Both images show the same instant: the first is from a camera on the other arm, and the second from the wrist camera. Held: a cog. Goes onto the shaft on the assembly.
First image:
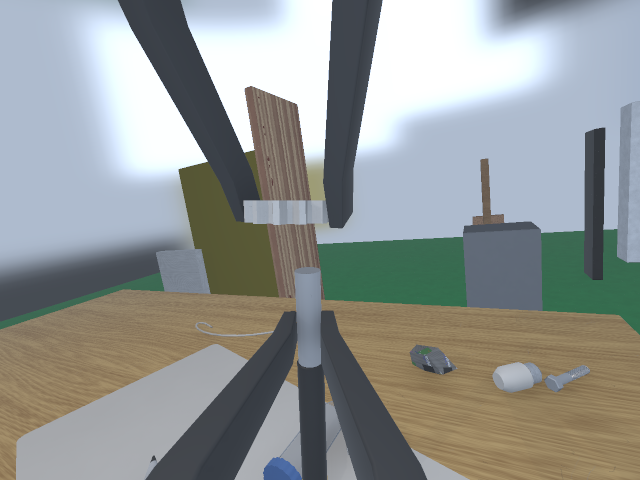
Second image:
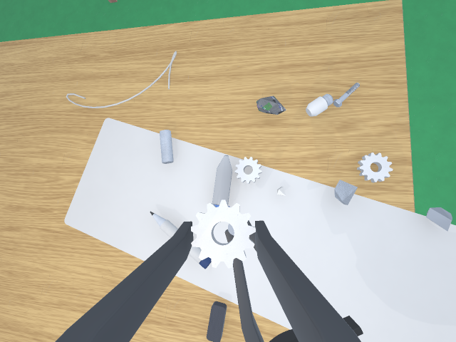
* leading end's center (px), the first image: (292,221)
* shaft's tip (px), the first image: (307,270)
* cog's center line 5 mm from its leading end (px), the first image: (291,210)
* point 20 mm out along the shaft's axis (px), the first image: (306,230)
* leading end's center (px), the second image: (224,232)
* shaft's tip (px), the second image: (235,227)
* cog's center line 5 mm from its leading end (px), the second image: (223,232)
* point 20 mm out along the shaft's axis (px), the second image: (234,230)
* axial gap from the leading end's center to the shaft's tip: 24.3 mm
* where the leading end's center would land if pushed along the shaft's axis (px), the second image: (227,228)
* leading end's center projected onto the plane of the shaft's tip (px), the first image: (294,269)
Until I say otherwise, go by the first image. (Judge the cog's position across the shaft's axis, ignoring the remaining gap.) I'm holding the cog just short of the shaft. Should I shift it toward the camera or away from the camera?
I should shift it toward the camera.
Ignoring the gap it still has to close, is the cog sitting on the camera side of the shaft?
No
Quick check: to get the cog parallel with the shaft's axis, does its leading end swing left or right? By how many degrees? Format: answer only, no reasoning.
right, 1 degree
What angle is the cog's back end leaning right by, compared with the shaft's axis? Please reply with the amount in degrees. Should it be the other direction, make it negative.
1
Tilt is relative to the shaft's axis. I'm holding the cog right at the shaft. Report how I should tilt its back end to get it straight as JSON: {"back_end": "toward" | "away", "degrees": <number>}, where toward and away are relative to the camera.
{"back_end": "toward", "degrees": 2}
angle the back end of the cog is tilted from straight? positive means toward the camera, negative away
-2°
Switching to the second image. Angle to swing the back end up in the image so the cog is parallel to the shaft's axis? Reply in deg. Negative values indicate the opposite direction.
-2
